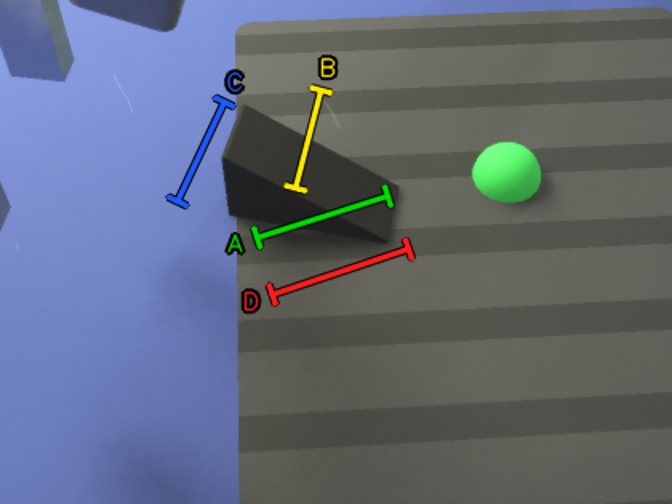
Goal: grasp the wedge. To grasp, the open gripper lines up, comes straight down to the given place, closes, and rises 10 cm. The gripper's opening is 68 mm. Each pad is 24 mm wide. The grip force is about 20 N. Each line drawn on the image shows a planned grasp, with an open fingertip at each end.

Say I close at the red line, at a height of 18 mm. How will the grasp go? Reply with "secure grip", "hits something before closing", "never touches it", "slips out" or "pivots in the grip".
never touches it
